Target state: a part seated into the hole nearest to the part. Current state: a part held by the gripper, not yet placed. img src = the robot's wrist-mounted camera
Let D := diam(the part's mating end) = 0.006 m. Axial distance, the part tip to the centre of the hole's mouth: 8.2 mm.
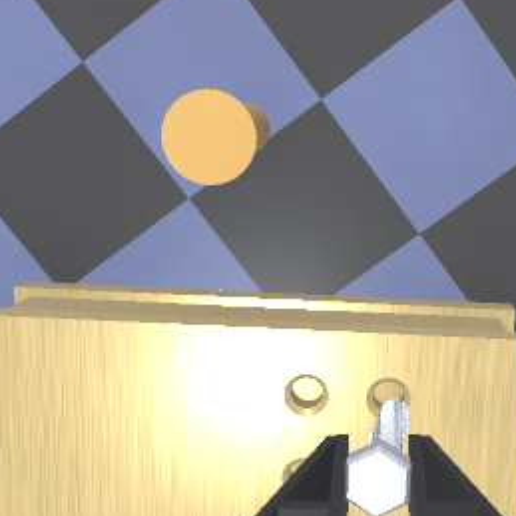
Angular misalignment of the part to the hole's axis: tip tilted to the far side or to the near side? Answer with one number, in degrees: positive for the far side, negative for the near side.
7
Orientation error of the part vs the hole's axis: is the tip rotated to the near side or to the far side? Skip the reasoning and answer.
Far side
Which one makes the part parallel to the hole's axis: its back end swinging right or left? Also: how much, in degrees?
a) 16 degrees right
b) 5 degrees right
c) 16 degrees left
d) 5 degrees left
b
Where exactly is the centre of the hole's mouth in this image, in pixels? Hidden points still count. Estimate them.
(388, 399)
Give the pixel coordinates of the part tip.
(395, 413)
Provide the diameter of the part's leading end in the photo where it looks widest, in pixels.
31
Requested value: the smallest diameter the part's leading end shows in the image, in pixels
30
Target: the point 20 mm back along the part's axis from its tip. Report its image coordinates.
(386, 447)
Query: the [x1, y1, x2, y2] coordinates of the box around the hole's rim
[372, 384, 404, 414]
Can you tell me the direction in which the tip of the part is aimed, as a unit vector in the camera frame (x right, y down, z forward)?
[0.09, -0.06, 0.99]
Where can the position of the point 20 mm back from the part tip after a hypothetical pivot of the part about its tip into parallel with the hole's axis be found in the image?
(397, 461)
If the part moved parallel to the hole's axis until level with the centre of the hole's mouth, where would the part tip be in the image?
(394, 397)
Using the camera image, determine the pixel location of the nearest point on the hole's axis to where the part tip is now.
(389, 415)
